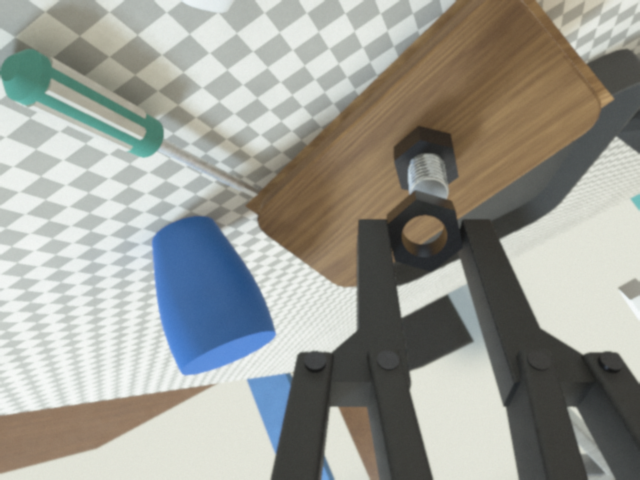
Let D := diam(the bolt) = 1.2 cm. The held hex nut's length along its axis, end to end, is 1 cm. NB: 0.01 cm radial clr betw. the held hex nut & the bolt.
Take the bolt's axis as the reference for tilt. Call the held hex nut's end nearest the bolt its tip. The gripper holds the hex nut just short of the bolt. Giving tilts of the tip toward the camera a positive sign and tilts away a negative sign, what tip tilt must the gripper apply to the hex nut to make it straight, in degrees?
+19°

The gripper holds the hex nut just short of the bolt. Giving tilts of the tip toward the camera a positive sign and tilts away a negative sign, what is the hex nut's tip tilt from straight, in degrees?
-19°

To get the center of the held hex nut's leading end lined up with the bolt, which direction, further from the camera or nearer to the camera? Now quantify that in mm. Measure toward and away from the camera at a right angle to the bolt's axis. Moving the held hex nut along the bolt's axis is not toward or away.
nearer, 3.9 mm

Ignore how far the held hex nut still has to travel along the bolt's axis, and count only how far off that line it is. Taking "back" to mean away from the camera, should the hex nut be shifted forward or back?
forward

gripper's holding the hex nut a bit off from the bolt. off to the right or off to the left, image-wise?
to the left

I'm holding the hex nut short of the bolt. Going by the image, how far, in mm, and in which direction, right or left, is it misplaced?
2.7 mm, left

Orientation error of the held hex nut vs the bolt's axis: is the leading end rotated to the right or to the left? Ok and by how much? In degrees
left, 2°

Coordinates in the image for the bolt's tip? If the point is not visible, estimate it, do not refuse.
(428, 194)

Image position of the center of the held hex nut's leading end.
(422, 224)

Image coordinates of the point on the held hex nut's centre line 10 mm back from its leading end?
(424, 236)

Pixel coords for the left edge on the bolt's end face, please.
(409, 196)

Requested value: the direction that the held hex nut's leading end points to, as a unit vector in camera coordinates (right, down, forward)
[0.14, -0.35, 0.93]

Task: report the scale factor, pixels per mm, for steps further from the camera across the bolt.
2.7

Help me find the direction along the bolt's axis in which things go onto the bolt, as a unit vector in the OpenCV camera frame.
[0.11, -0.64, 0.76]

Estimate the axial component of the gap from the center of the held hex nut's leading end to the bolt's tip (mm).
9.8 mm

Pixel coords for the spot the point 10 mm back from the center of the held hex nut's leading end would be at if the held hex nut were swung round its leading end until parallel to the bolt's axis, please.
(424, 246)

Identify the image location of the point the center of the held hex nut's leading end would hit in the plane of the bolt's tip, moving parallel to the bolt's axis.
(421, 205)

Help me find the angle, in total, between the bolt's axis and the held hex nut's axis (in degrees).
19°
